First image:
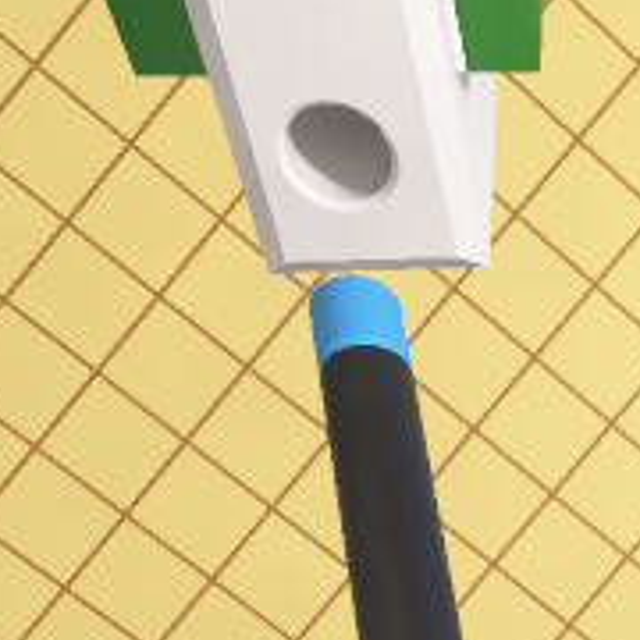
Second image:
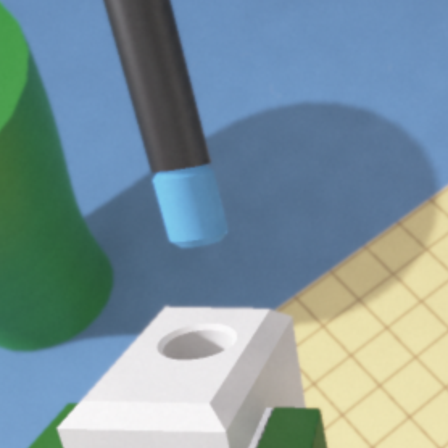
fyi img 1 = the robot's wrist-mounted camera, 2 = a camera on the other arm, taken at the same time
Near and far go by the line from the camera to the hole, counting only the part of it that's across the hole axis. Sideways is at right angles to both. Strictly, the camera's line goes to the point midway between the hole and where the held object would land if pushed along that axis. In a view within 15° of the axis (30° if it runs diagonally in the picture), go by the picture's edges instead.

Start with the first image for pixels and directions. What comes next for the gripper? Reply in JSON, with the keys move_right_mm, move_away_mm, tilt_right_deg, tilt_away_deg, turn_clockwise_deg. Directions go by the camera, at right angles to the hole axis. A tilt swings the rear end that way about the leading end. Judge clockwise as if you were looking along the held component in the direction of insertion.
{"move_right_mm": -2.8, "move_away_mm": -7.0, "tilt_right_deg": -10, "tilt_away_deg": -6, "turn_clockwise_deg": 0}
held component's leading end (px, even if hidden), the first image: (354, 302)
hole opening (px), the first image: (338, 157)
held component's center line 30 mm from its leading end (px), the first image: (397, 559)
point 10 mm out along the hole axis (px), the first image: (329, 215)
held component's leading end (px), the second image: (201, 242)
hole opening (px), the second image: (197, 341)
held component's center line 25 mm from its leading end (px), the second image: (146, 35)
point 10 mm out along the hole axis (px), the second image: (181, 269)
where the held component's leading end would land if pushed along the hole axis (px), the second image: (216, 314)
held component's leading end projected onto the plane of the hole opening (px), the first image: (362, 240)
